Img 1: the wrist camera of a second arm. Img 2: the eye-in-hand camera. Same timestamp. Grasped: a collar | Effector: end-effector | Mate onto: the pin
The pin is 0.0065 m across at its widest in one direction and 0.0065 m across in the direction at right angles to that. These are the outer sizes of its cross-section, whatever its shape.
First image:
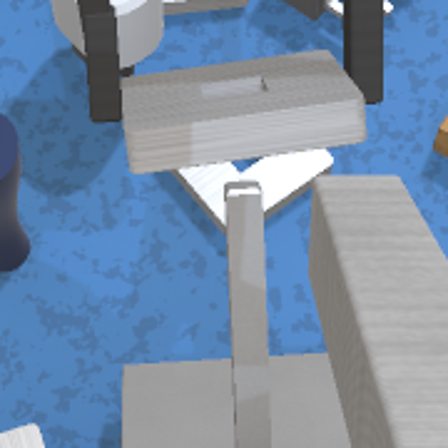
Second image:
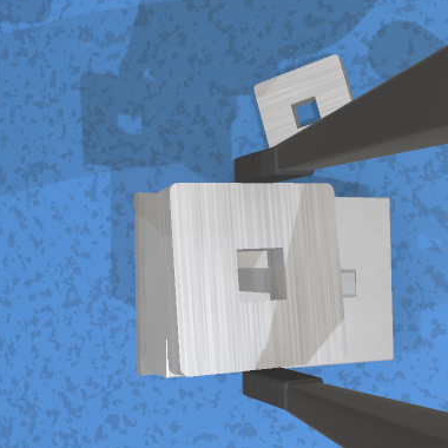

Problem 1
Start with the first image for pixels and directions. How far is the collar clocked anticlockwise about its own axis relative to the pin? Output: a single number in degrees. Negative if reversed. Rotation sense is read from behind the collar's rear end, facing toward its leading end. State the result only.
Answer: 1

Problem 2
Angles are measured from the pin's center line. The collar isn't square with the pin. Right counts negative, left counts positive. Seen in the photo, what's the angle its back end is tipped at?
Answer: 4°

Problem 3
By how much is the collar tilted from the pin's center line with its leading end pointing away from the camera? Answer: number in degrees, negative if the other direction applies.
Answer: 1

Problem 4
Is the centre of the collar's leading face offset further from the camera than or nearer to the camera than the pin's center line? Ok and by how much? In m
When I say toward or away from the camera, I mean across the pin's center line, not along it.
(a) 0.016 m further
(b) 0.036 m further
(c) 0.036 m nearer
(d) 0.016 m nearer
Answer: c

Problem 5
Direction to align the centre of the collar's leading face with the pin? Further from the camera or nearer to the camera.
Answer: further
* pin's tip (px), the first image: [242, 184]
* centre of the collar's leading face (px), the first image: [238, 128]
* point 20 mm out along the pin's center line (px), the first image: [238, 75]
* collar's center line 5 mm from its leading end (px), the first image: [234, 96]
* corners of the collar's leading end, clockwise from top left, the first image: [125, 116], [330, 87], [369, 142], [130, 176]
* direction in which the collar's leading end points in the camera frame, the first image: [0.14, 0.93, 0.33]
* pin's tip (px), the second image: [346, 283]
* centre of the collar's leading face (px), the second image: [246, 276]
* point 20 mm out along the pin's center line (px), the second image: [401, 286]
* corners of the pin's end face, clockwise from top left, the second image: [337, 273], [354, 272], [355, 293], [337, 294]
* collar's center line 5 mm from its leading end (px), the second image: [258, 275]
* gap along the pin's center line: 0.020 m
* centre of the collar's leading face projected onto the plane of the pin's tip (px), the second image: [204, 275]
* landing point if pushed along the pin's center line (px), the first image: [243, 252]
